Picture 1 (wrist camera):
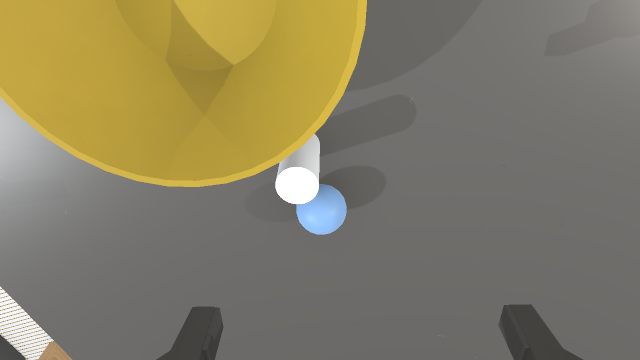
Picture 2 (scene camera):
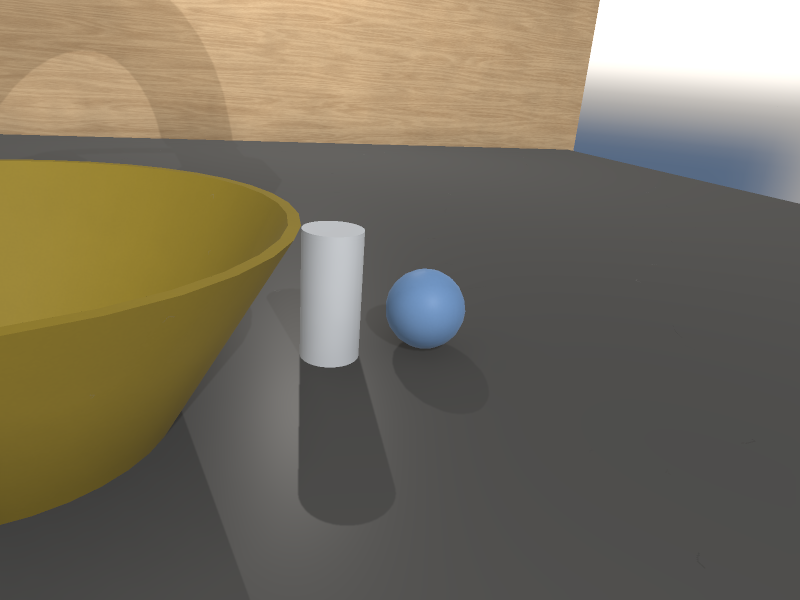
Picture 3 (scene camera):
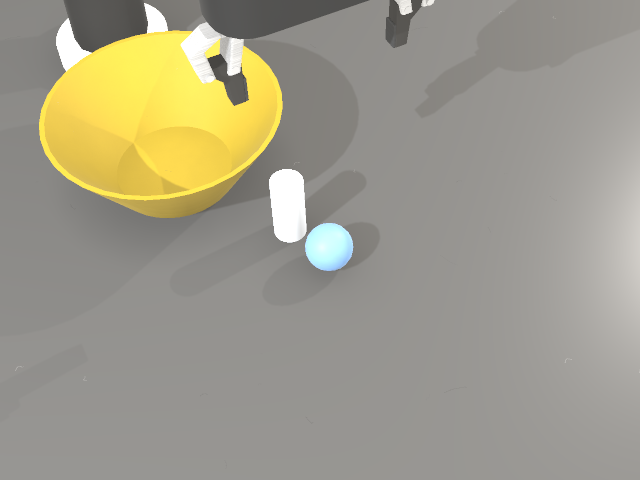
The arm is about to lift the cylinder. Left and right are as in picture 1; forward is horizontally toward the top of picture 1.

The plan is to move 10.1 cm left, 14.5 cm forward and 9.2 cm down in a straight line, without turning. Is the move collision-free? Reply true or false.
false
